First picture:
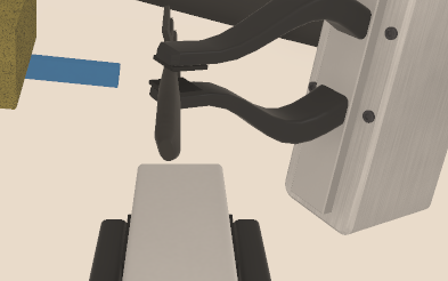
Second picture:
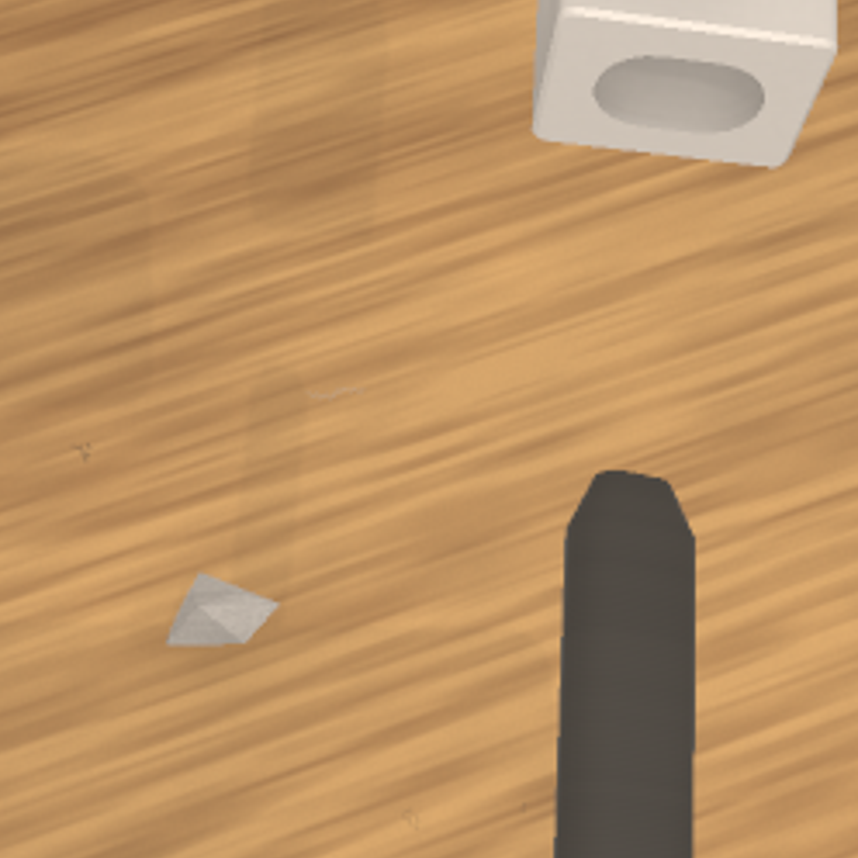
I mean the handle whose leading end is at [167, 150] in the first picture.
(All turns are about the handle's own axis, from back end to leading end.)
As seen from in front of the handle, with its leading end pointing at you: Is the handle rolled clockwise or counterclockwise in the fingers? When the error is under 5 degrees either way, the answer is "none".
counterclockwise
